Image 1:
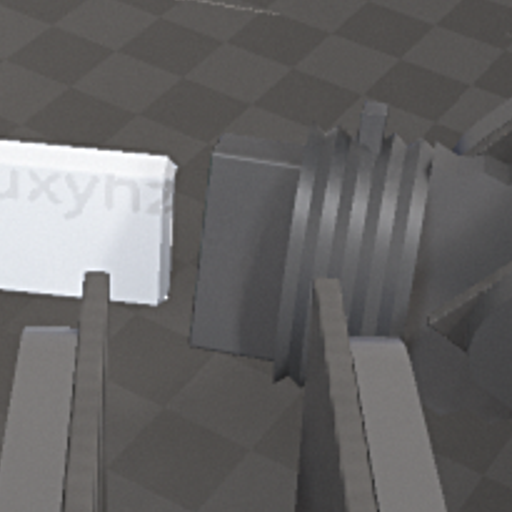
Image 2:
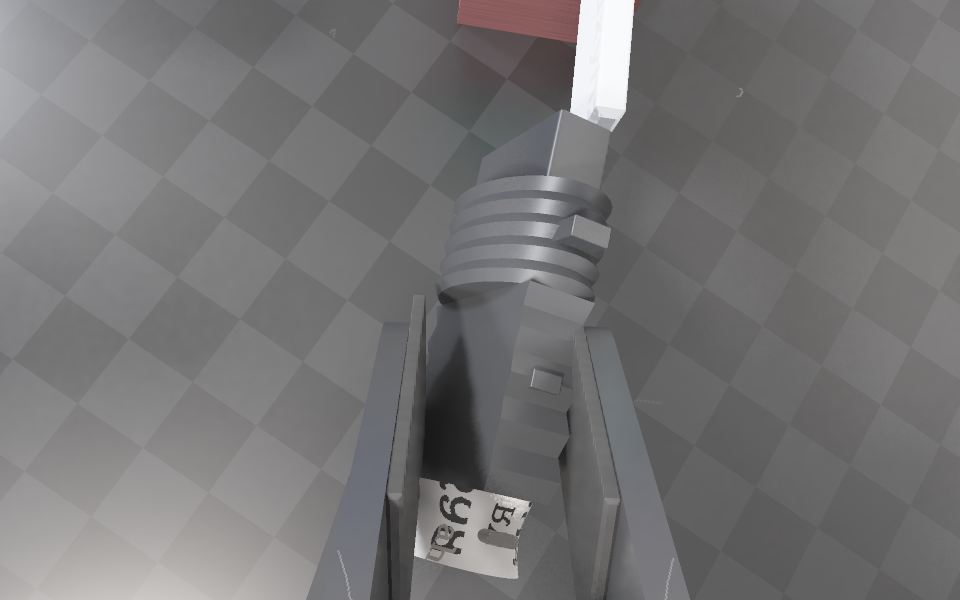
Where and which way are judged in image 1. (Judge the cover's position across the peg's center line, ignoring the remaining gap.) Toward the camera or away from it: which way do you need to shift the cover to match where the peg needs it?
Away
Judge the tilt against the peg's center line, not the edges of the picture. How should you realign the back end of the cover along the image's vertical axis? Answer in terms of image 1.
Tilt it up
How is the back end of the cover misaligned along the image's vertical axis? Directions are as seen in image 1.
Tilted down
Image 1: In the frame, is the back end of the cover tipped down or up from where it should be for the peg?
down
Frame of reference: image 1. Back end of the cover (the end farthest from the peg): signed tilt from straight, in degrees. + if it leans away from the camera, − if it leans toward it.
-5°
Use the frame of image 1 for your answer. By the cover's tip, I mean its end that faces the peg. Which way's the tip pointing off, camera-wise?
Away from the camera.
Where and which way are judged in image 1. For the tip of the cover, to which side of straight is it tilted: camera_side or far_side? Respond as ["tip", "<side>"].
["tip", "far_side"]
